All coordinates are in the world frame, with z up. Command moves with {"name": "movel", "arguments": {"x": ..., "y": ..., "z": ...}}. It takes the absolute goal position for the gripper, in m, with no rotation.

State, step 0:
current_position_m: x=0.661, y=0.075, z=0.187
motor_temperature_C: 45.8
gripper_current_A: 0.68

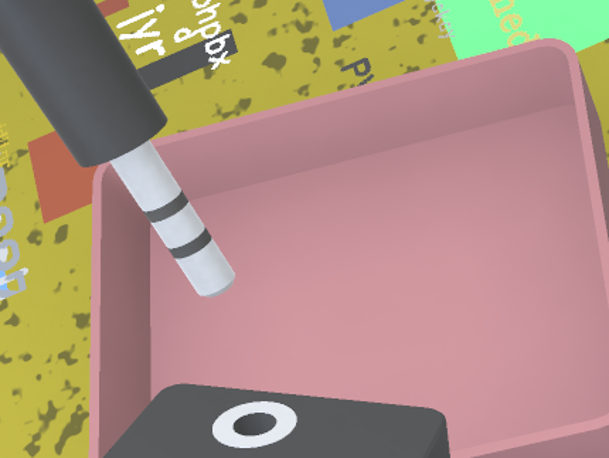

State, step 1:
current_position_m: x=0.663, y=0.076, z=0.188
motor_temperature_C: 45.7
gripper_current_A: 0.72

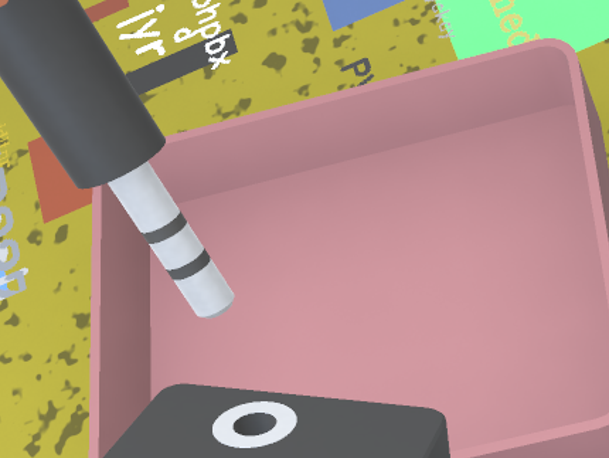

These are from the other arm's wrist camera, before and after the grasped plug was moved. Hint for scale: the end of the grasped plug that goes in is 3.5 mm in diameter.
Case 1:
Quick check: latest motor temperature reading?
45.7 C
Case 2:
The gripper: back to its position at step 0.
{"name": "movel", "arguments": {"x": 0.661, "y": 0.075, "z": 0.187}}
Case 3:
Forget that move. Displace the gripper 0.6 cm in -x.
{"name": "movel", "arguments": {"x": 0.657, "y": 0.076, "z": 0.188}}
